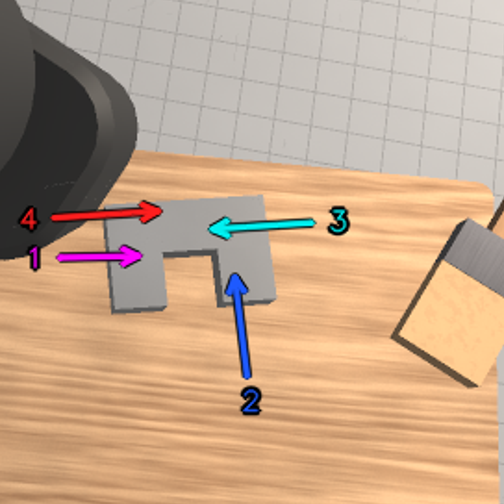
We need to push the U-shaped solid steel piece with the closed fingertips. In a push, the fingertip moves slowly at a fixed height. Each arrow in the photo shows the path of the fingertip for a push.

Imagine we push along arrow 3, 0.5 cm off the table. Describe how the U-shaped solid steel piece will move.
It slides, and turns counterclockwise by about 10° (seen from above).
